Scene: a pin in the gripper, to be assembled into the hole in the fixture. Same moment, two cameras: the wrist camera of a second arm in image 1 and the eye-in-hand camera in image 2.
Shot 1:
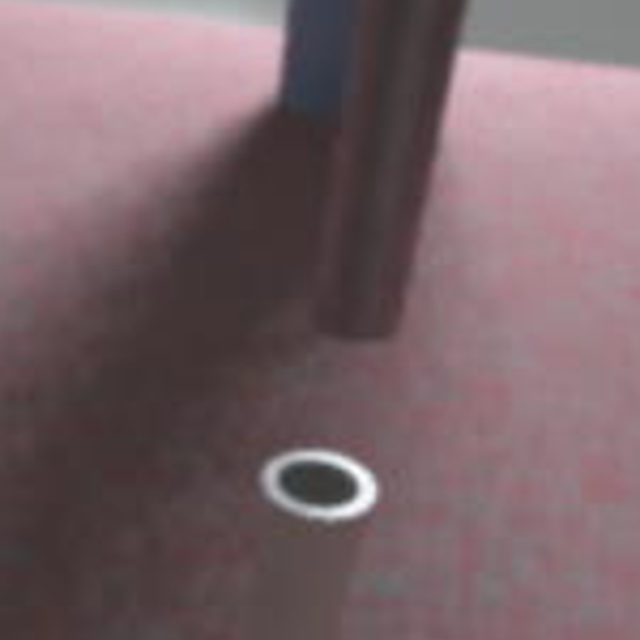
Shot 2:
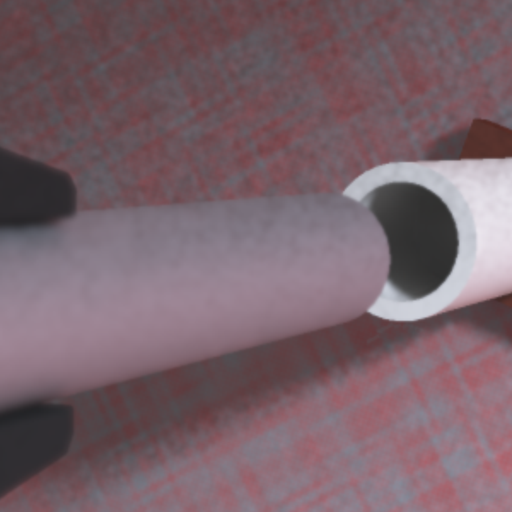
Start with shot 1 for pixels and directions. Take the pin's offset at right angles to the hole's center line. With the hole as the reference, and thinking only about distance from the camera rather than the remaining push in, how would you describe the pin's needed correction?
Closer to the camera
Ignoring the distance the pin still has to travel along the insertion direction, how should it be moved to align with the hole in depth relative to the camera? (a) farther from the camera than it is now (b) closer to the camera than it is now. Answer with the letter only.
b
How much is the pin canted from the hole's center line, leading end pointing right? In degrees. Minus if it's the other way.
0.0
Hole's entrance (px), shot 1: x=318, y=483
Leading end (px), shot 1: x=356, y=322
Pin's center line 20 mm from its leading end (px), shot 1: x=383, y=165
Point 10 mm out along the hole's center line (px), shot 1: x=329, y=421
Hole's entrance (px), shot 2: x=401, y=241
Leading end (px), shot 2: x=327, y=258
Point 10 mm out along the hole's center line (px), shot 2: x=363, y=247
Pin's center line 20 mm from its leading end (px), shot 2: x=221, y=276
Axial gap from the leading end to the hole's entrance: 23.9 mm
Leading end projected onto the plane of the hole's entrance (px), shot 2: x=423, y=242
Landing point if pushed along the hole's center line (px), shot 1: x=328, y=476
